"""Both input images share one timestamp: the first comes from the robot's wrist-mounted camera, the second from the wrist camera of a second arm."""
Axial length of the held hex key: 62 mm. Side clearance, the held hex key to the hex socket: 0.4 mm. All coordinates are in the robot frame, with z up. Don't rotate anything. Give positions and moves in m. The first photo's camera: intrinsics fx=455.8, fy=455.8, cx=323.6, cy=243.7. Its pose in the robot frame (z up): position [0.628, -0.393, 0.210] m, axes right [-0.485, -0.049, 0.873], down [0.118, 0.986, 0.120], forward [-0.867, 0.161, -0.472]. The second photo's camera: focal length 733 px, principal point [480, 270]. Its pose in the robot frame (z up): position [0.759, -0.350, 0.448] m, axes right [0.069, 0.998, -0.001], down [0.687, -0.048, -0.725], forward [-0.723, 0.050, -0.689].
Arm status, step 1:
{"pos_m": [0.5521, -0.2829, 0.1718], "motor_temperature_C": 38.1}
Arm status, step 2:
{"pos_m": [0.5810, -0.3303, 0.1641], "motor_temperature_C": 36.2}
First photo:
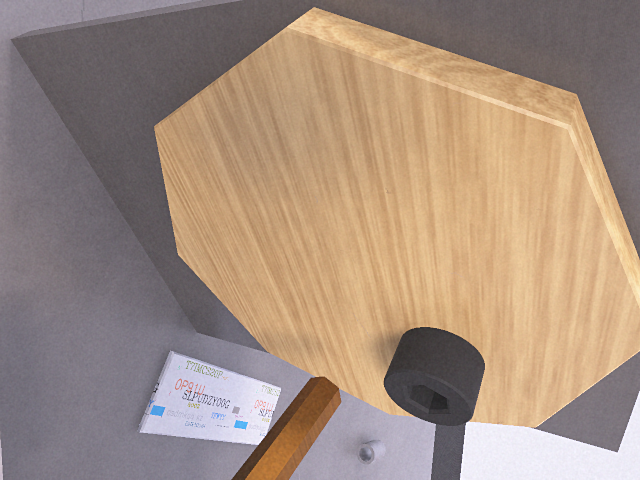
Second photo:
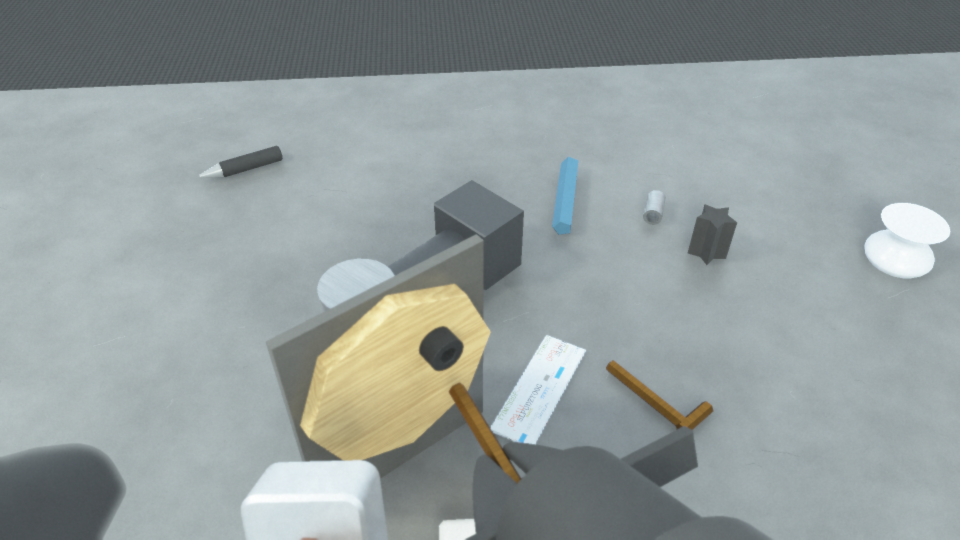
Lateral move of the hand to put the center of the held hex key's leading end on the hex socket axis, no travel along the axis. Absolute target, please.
[0.5816, -0.3311, 0.1850]
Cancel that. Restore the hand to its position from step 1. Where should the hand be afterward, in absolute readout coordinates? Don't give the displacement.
[0.5521, -0.2829, 0.1718]
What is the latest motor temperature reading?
36.2 C
